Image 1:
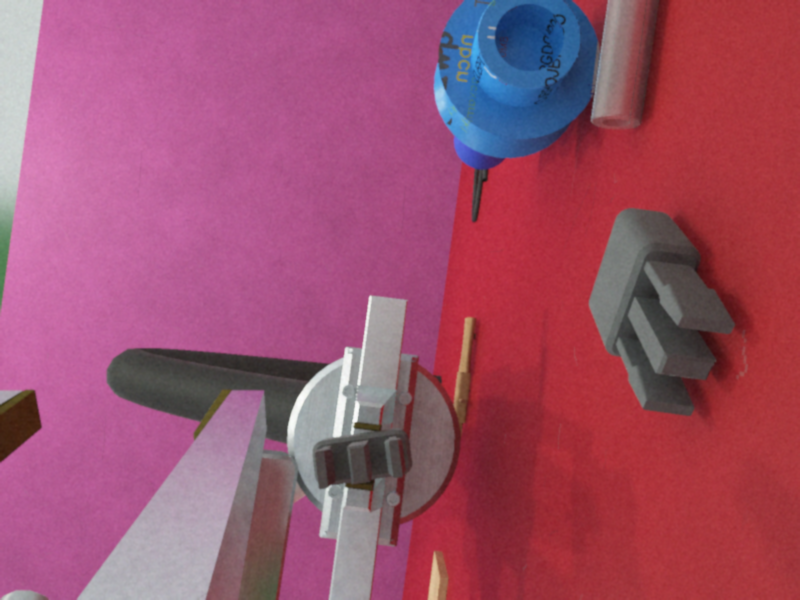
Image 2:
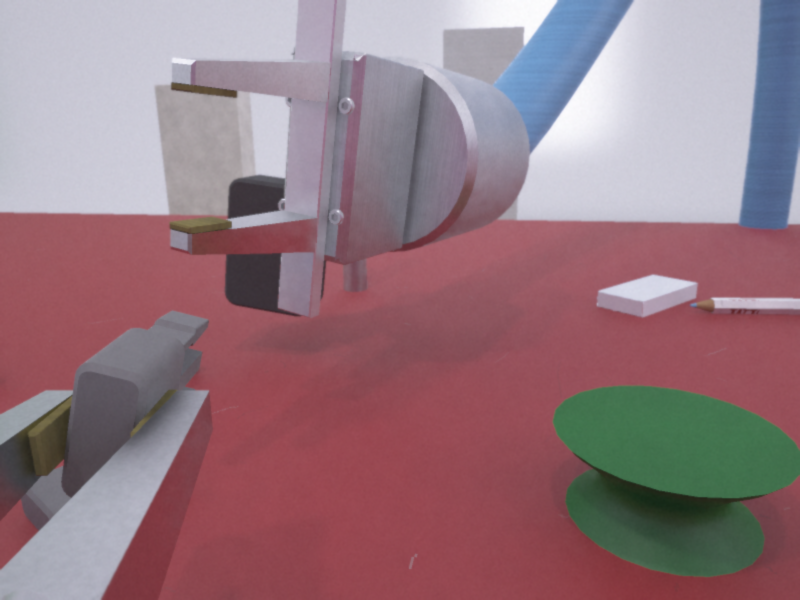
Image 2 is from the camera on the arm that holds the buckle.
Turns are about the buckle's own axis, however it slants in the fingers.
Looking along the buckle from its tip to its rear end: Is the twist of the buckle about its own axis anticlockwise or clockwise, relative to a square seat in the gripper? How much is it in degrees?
15° anticlockwise
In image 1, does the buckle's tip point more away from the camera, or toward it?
toward
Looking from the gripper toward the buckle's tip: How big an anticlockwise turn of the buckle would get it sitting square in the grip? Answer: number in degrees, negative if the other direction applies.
+15
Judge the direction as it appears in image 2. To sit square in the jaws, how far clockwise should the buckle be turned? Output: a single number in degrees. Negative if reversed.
-15
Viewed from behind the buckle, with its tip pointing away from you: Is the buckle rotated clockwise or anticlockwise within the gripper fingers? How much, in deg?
15° clockwise
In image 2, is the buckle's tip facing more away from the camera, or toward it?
away
